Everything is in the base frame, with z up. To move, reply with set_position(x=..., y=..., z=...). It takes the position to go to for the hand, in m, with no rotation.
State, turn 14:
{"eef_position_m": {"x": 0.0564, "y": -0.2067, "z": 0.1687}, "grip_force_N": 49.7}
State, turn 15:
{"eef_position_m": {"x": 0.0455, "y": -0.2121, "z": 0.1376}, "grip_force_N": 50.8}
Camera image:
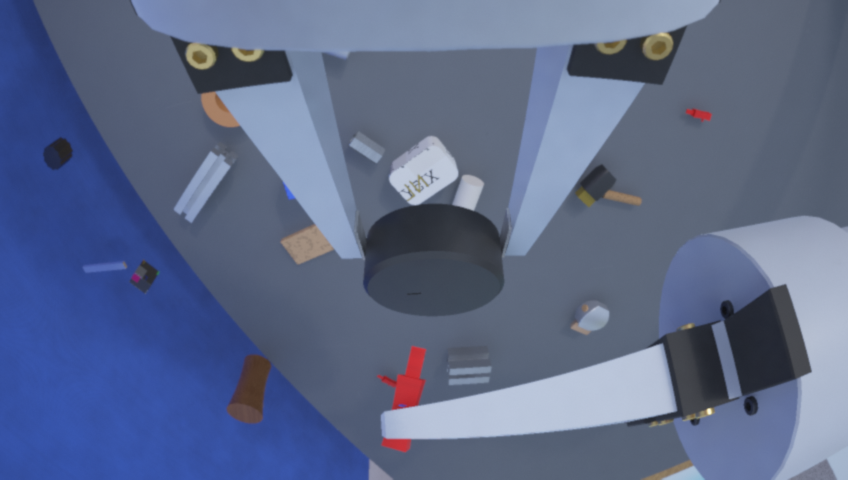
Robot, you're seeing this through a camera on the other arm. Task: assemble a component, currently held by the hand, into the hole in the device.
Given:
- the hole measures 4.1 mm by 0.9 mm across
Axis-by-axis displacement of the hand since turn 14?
{"x": -0.0109, "y": -0.0054, "z": -0.0311}
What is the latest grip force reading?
50.8 N
